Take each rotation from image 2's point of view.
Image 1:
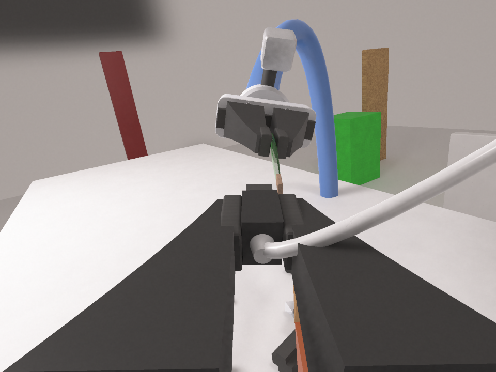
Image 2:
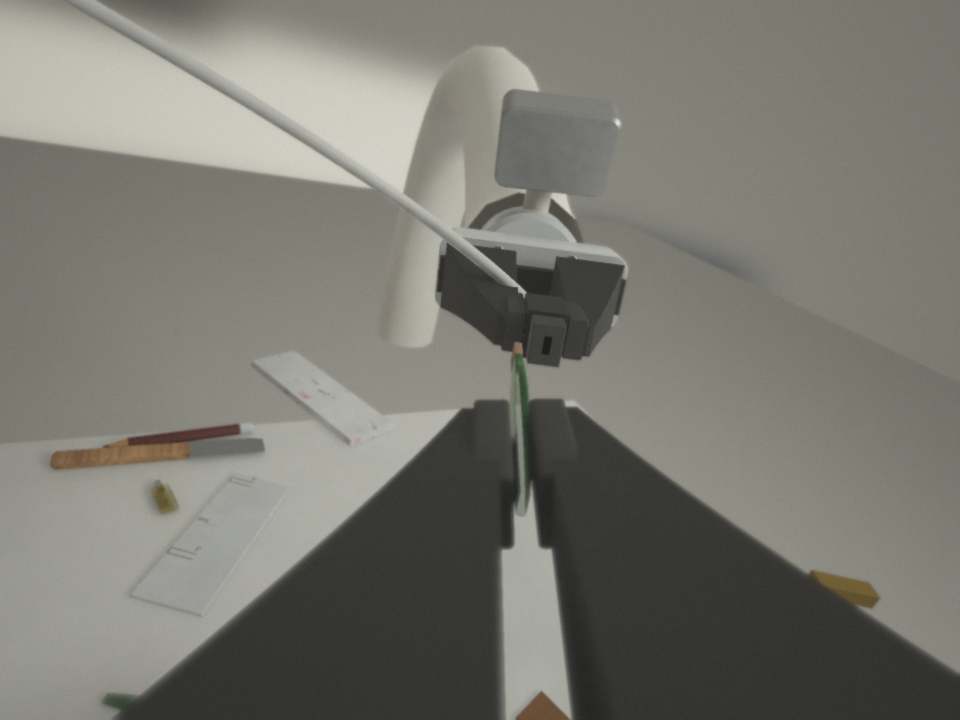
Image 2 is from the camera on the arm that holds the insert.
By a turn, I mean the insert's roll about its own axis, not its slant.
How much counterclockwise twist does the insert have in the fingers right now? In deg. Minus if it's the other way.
-12
